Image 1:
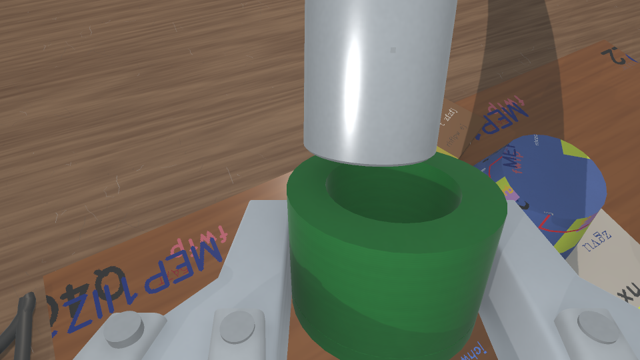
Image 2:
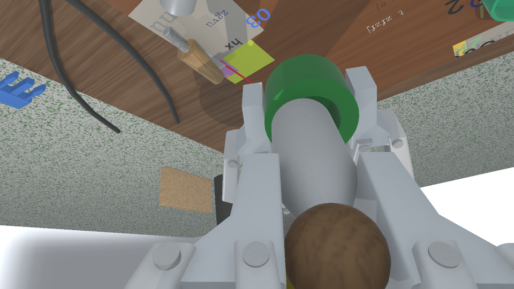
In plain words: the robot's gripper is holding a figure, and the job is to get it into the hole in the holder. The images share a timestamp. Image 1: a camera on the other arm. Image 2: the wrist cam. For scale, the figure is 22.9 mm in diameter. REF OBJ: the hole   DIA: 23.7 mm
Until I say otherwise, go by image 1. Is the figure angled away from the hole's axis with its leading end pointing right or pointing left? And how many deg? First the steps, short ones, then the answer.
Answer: Leading end at (368, 147)
20 mm back along its center line: (377, 24)
If it were straight, that would be at (376, 24)
The difference has a component of 0.1 px left
At about 6.55 px/mm, that's 0.1 / 6.55 = 0.0 mm
Its rear end leans asin(0.0 / 20) = 0° that way
Answer: 0 degrees

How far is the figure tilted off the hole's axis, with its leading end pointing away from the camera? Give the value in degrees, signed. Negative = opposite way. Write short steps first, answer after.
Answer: Leading end at (368, 147)
20 mm back along its center line: (377, 24)
If it were straight, that would be at (376, 24)
The difference has a component of 1.9 px away from the camera
At about 0.69 px/mm, that's 1.9 / 0.69 = 2.8 mm
Its rear end leans asin(2.8 / 20) = 8° that way, so its leading end points towards the camera
Answer: -8
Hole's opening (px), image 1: (391, 184)
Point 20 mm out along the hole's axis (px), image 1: (404, 69)
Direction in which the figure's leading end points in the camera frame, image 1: [-0.02, 0.94, 0.35]
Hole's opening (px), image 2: (311, 122)
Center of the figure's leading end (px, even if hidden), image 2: (301, 126)
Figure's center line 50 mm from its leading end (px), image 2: (325, 219)
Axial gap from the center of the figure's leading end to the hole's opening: 6.0 mm
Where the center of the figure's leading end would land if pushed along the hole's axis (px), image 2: (299, 118)
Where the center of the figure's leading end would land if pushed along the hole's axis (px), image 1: (366, 177)
